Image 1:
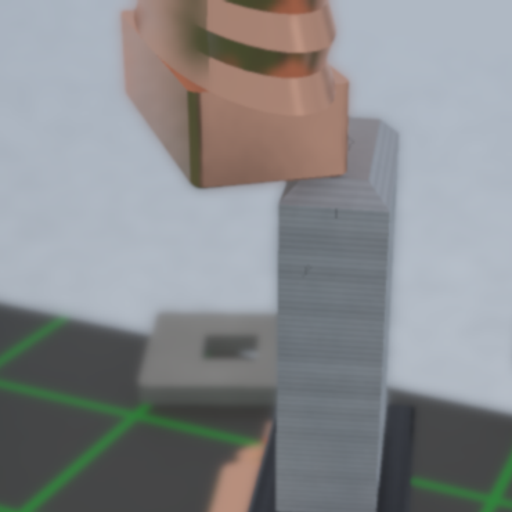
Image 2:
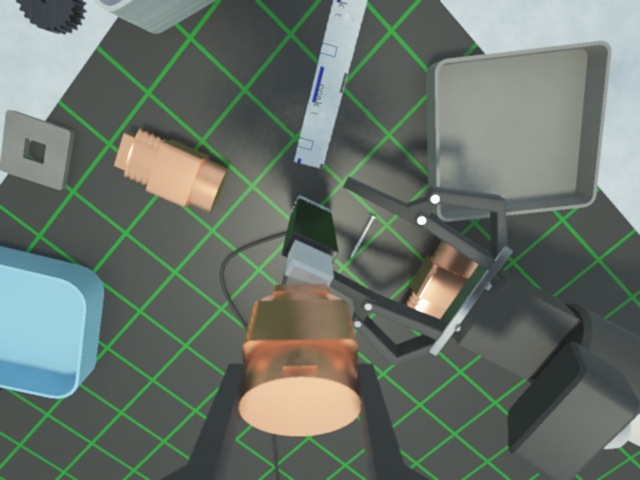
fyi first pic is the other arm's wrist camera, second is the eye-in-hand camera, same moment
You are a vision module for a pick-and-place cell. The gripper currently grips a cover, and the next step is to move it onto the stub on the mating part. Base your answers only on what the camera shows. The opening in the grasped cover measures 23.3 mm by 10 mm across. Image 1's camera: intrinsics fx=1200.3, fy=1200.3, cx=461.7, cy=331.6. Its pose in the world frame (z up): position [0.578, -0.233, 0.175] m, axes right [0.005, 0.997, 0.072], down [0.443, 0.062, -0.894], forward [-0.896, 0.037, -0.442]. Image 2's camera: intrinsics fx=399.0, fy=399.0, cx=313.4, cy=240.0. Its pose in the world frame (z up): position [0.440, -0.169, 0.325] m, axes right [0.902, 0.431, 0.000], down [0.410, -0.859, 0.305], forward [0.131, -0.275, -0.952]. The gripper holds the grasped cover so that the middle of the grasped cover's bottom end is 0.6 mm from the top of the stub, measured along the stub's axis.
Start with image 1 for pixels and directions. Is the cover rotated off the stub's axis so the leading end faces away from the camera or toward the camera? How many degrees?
away, 2°
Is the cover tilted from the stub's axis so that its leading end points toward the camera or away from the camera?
away
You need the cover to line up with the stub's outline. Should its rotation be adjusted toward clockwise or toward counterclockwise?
It should be adjusted toward clockwise.
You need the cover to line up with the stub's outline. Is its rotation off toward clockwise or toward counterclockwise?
It's off toward counterclockwise.
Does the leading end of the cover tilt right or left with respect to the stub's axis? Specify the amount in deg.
0°
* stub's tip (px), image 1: (345, 144)
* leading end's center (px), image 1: (228, 132)
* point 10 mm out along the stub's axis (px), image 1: (348, 36)
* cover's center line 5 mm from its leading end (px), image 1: (227, 78)
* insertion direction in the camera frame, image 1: [-0.07, 0.89, 0.44]
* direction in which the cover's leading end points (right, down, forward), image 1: [-0.07, 0.88, 0.47]
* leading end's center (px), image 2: (301, 296)
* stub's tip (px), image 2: (309, 277)
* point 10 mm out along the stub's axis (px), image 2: (308, 286)
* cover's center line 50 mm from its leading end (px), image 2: (300, 354)
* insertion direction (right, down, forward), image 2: [0.00, -0.31, 0.95]
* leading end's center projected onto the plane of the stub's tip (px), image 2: (301, 295)
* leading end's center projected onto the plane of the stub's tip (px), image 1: (228, 138)
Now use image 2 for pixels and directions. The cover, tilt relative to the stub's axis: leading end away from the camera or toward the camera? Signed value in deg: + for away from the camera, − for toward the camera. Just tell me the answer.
-1
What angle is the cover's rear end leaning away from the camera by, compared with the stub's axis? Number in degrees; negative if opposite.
1
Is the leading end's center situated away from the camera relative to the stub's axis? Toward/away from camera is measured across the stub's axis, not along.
yes
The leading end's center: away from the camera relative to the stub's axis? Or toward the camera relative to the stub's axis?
away
